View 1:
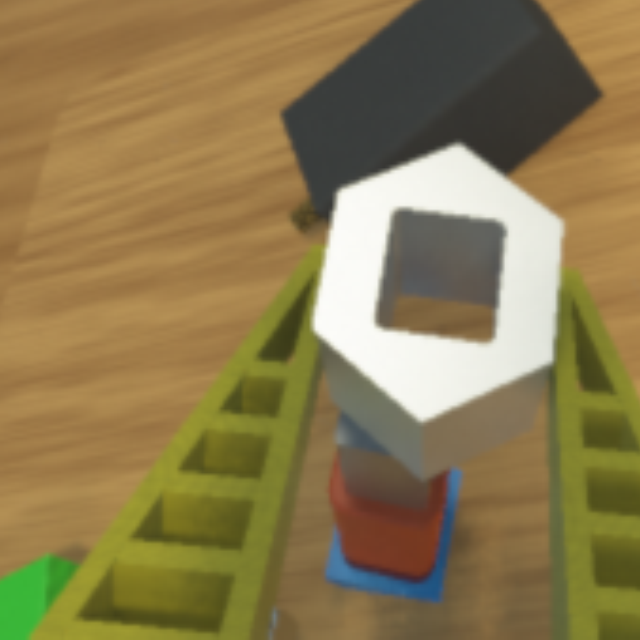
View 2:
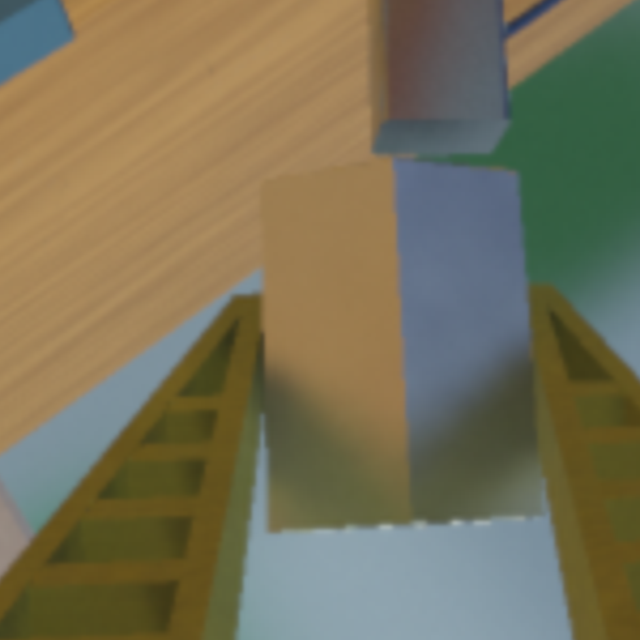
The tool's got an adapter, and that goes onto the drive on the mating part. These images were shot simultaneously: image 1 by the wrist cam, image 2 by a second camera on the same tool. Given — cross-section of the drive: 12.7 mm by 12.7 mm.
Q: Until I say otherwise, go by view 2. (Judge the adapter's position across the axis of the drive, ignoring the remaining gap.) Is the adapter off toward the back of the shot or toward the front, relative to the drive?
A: Toward the back

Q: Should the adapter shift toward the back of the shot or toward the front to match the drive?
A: Toward the front

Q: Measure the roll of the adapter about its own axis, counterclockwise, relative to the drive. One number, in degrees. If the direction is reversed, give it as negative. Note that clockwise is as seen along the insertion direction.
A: +3.4
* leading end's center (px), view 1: (439, 353)
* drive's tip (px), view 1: (393, 399)
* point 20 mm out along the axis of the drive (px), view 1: (392, 358)
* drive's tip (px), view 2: (438, 138)
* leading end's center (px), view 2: (387, 192)
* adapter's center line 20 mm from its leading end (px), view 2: (396, 391)
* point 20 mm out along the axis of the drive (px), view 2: (447, 338)
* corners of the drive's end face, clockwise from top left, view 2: (381, 119), (512, 119), (490, 154), (370, 155)
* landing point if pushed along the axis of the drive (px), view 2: (385, 152)
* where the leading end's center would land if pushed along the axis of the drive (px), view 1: (438, 362)
